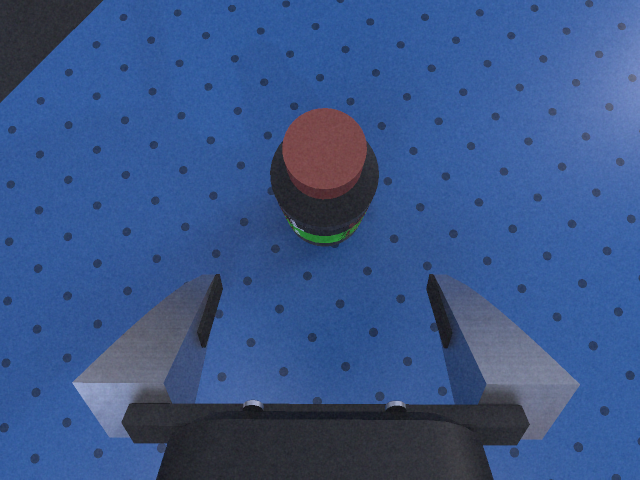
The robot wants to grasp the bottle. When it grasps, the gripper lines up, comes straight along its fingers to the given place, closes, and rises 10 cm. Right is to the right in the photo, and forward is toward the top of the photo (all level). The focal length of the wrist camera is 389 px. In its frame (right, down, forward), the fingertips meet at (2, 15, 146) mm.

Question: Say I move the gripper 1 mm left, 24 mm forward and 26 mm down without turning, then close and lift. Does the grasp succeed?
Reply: No

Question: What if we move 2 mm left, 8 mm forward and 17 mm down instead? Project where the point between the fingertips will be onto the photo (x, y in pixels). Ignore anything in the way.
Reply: (320, 262)

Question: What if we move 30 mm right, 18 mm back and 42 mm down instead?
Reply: (388, 322)

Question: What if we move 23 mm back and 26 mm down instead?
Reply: (324, 337)
